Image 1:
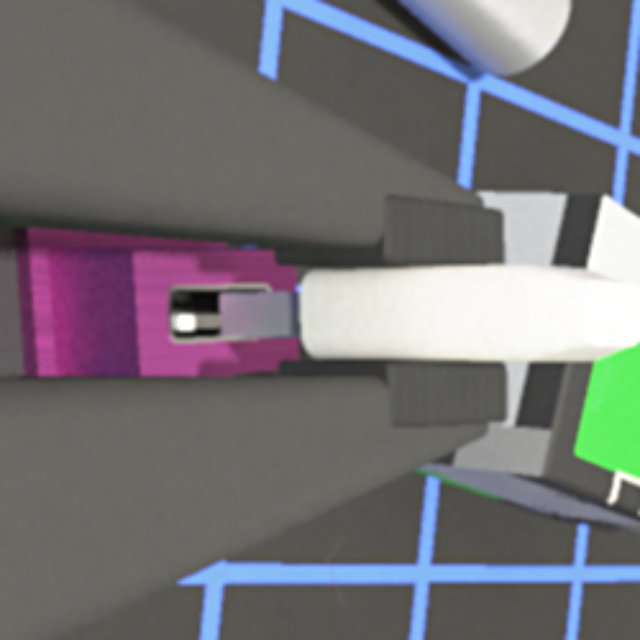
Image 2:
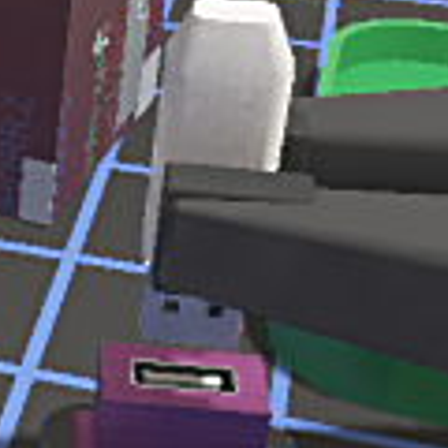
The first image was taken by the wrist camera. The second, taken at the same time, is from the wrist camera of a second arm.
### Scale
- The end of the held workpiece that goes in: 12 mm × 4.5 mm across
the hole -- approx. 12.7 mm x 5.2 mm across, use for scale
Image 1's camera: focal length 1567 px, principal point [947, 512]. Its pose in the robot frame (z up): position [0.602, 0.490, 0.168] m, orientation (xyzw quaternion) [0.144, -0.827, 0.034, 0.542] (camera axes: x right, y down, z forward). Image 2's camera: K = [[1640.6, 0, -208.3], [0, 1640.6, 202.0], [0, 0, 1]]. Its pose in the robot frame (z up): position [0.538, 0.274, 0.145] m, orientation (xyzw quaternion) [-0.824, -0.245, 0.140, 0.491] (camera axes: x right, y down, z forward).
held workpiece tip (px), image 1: [265, 316]
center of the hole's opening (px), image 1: [221, 312]
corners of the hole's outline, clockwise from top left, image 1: [170, 290], [268, 287], [270, 334], [172, 339]
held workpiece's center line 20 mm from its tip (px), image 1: [409, 315]
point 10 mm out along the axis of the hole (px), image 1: [289, 317]
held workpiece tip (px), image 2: [187, 335]
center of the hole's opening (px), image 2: [183, 376]
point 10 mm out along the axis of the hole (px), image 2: [193, 310]
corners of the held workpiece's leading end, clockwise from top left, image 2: [140, 319], [235, 330], [236, 351], [139, 340]
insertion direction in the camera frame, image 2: [-0.01, 0.88, 0.48]
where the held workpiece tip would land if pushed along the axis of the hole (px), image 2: [181, 376]
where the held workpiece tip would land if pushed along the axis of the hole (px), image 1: [223, 313]

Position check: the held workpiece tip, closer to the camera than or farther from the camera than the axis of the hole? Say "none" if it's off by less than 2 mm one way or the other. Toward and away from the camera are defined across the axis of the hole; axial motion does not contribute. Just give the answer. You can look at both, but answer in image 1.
none

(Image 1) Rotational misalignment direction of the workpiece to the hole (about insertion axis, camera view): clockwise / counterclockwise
clockwise

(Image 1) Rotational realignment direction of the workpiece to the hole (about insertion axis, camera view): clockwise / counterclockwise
counterclockwise

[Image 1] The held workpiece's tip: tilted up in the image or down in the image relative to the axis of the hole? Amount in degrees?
3° down

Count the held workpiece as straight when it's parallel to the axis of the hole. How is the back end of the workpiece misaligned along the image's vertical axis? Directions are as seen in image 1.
Tilted up

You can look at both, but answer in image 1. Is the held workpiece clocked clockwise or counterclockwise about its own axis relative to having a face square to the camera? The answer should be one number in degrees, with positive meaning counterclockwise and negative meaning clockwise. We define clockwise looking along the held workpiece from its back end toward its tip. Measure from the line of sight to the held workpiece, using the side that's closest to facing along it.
-2
